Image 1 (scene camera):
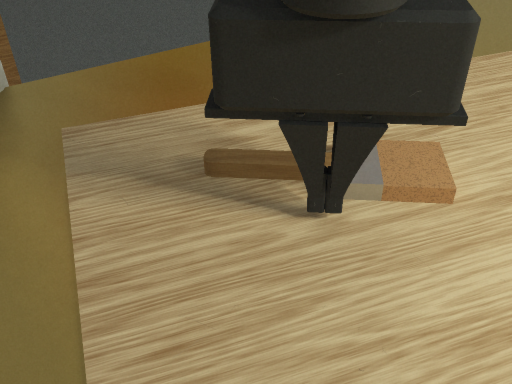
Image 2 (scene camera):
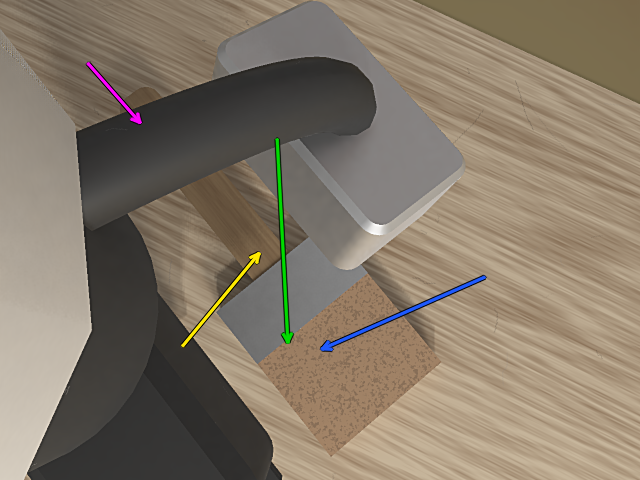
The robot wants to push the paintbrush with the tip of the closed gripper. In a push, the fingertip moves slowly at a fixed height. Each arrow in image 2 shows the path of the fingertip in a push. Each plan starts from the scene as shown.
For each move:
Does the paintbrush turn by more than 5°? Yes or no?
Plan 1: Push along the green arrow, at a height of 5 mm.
No
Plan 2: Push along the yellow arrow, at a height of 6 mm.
Yes
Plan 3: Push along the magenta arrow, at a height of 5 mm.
No
